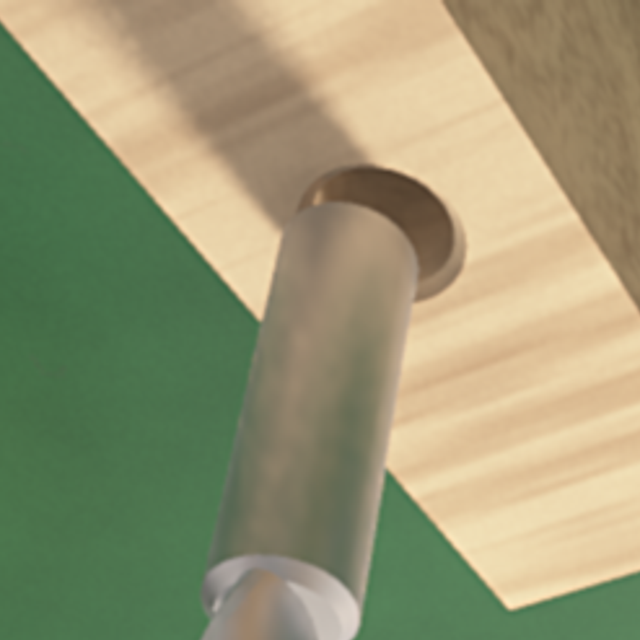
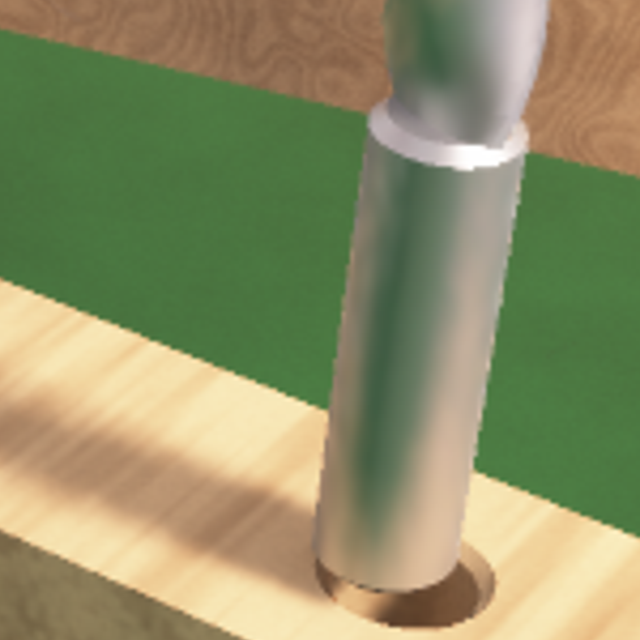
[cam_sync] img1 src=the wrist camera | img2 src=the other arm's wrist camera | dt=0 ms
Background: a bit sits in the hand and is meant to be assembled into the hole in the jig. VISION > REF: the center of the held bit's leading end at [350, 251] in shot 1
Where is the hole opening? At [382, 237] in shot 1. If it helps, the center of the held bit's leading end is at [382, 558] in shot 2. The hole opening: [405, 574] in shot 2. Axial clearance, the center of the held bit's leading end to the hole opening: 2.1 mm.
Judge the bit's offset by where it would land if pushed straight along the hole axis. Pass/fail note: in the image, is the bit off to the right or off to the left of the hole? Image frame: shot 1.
Off to the left
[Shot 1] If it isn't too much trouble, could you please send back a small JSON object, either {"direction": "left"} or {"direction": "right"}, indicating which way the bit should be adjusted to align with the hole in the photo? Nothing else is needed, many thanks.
{"direction": "right"}
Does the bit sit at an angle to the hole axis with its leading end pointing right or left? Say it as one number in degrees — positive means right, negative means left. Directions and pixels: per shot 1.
0
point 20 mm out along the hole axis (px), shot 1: [350, 406]
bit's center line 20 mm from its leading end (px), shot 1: [317, 423]
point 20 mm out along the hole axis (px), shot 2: [438, 364]
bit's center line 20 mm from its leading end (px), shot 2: [415, 346]
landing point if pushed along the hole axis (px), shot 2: [379, 580]
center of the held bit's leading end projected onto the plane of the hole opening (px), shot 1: [354, 234]
